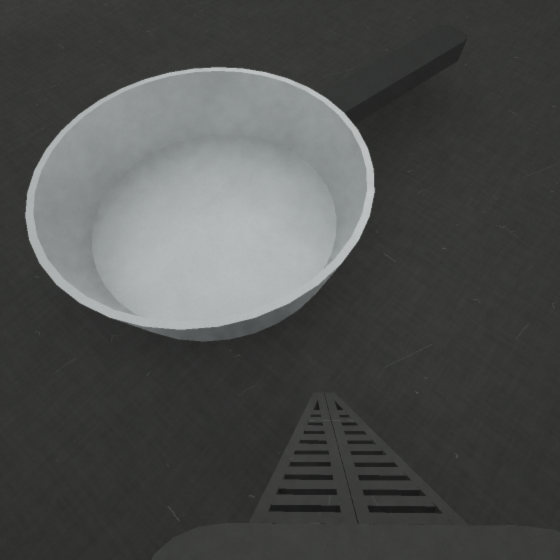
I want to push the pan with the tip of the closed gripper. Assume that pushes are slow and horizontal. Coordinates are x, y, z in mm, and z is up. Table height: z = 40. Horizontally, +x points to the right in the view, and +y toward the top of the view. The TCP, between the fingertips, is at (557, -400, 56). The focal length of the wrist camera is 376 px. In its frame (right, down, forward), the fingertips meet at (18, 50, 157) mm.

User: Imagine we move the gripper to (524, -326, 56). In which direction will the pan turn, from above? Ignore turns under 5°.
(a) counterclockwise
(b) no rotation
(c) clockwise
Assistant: b

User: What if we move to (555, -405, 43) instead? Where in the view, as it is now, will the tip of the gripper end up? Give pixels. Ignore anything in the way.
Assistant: (317, 417)

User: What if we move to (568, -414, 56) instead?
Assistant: (352, 436)
